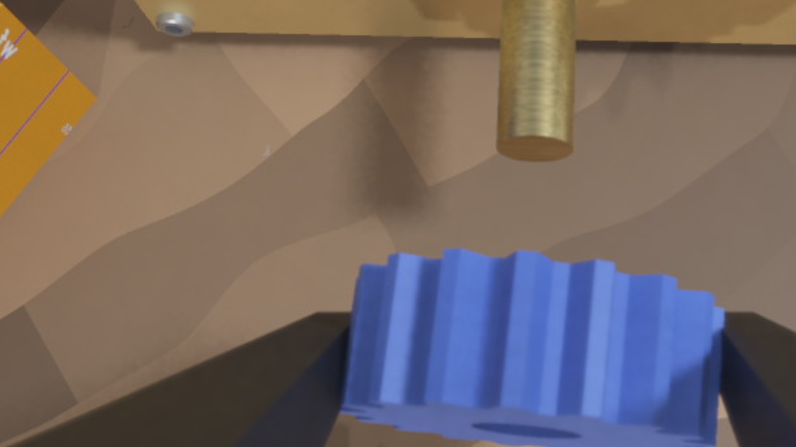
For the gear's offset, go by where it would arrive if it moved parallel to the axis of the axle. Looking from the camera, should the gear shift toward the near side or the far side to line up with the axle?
Far side
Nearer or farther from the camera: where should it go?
farther
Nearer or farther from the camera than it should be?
nearer
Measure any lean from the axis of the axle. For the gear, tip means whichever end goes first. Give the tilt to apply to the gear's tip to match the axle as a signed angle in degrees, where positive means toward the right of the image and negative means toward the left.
-4°
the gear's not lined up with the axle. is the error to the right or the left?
to the right
